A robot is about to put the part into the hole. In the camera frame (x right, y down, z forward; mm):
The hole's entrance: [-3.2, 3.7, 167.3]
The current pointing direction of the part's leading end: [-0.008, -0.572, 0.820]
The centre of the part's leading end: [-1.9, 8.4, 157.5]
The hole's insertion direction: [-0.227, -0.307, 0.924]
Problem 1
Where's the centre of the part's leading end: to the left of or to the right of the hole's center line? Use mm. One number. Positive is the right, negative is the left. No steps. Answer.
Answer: -1.2
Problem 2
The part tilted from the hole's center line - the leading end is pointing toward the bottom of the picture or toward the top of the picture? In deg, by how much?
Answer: Up, 17°
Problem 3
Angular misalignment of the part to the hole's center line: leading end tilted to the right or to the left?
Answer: Right
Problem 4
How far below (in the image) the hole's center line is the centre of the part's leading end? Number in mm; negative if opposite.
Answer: +1.4
